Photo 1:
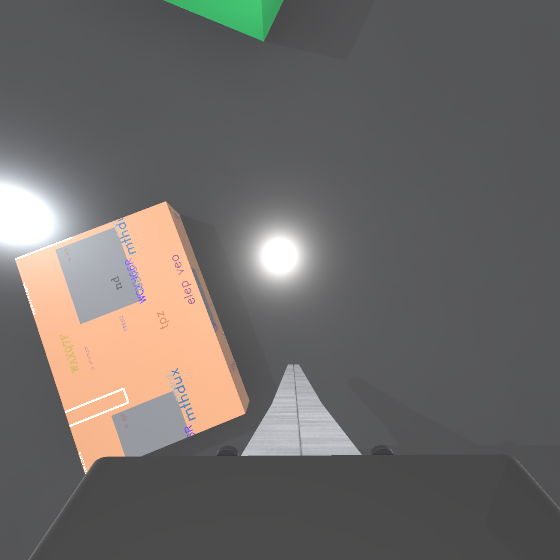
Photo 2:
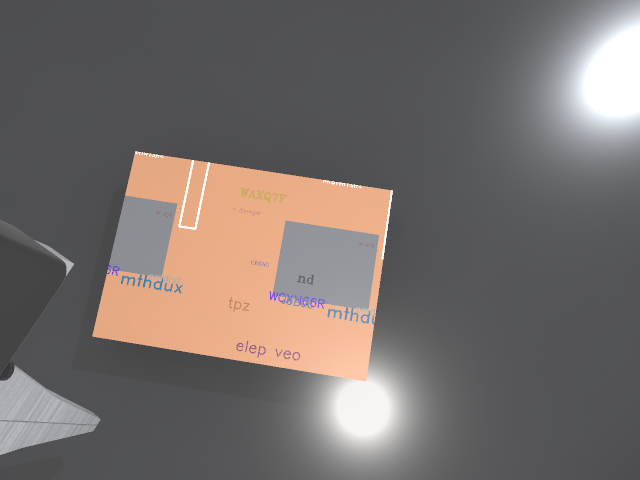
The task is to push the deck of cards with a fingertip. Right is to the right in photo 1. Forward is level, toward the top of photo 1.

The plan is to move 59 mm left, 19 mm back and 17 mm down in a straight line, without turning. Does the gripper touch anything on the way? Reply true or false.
true
